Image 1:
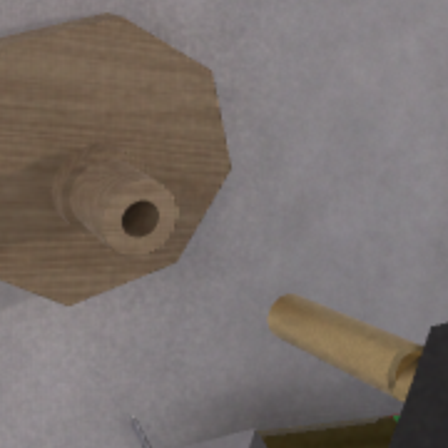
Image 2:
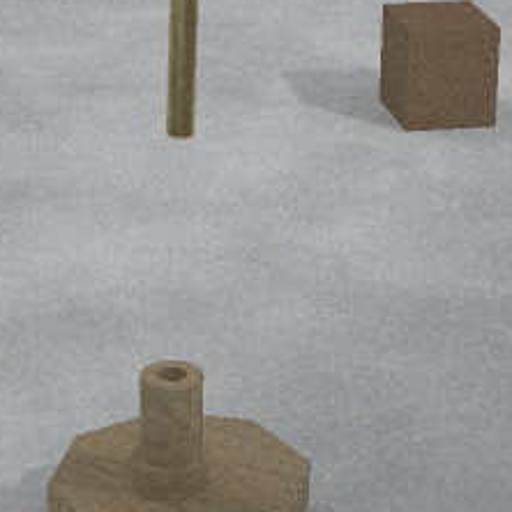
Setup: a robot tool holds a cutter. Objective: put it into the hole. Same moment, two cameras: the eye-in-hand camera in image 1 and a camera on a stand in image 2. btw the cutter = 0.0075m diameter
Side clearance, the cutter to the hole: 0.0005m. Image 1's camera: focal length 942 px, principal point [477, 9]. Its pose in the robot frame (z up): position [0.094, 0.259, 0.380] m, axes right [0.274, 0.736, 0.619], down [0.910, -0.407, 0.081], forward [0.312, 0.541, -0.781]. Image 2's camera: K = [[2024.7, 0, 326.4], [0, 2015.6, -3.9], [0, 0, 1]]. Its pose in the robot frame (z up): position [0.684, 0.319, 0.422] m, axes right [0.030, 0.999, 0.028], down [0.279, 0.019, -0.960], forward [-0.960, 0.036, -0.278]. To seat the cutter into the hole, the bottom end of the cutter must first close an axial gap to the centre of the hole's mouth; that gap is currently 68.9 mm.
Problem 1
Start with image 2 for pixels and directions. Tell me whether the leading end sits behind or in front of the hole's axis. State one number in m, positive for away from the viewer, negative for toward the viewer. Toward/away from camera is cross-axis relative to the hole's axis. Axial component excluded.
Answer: 0.000

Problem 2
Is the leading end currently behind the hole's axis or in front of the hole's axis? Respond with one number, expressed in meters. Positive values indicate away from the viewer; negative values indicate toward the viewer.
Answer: 0.000

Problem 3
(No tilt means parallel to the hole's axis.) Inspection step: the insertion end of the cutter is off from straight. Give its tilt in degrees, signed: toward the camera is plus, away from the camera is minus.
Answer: 9°

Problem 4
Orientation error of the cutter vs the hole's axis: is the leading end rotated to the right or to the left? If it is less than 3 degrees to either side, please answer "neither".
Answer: neither

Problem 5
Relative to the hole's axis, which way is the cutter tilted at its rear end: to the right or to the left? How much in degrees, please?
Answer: Right, 1 degree

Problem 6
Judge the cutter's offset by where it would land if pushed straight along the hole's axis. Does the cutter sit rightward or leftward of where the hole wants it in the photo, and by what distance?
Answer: Rightward, 2 mm

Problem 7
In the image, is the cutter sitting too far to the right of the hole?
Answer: Yes

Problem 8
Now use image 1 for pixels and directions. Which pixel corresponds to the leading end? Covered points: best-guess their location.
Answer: [286, 315]

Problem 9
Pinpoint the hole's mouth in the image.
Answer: [140, 219]

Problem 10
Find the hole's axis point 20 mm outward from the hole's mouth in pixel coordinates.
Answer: [172, 243]

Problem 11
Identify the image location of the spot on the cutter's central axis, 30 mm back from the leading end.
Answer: [372, 354]

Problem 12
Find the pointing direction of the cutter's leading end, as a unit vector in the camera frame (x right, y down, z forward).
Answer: [-0.58, 0.07, 0.81]

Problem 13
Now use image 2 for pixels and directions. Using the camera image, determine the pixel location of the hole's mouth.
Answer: [171, 374]

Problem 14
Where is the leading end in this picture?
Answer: [180, 136]

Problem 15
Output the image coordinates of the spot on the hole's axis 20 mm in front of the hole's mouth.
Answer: [172, 306]

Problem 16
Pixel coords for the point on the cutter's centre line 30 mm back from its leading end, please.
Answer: [183, 24]

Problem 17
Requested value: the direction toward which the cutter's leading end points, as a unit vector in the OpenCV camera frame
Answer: [-0.04, 0.99, 0.12]

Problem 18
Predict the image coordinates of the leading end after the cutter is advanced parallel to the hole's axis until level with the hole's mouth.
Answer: [178, 373]

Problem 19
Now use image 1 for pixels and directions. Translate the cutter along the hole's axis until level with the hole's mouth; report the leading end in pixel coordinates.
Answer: [147, 214]

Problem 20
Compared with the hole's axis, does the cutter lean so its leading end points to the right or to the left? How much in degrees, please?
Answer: Right, 3 degrees

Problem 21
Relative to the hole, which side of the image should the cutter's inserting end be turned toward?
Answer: Left
